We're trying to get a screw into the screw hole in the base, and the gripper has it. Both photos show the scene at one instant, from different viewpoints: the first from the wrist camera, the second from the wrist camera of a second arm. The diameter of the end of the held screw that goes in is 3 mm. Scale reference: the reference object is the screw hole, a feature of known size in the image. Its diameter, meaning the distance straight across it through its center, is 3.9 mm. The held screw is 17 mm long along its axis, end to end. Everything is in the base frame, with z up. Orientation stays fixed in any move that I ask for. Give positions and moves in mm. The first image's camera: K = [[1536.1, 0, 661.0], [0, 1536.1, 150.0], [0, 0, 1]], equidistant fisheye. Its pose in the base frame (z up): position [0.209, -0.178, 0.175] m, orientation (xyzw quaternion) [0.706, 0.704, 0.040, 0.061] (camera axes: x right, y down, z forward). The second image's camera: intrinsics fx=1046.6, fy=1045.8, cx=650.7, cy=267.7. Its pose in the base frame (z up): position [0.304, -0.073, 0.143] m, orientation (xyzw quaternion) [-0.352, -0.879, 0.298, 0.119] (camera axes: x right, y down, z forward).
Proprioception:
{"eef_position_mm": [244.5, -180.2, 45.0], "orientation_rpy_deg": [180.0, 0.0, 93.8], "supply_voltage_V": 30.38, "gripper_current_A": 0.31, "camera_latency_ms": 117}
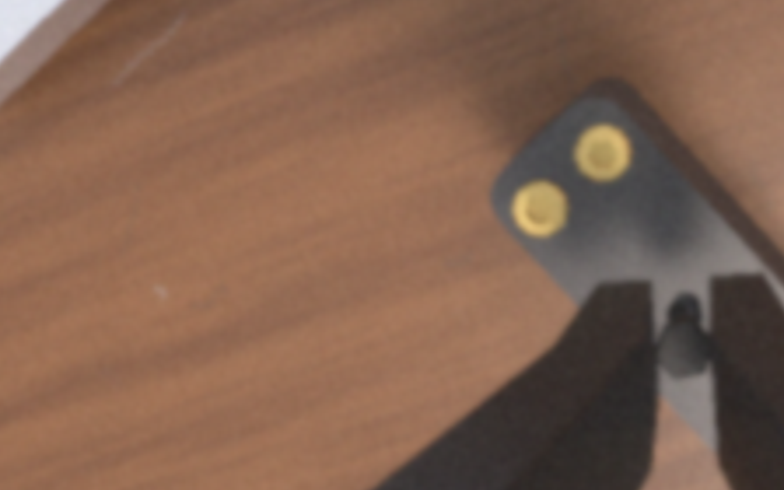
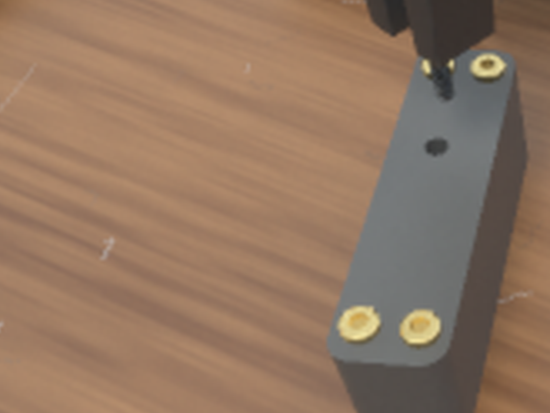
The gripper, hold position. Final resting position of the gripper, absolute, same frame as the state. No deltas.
[244.5, -180.2, 45.0]

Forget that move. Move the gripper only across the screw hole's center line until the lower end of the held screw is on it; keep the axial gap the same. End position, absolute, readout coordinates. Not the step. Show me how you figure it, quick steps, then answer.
Now at [244.5, -180.2, 45.0]
Move by [3.3, -0.3, 0.0]
x: 244.5 + 3.3 = 247.8
y: -180.2 - 0.3 = -180.5
z: 45.0 + 0.0 = 45.0
=> [247.8, -180.5, 45.0]
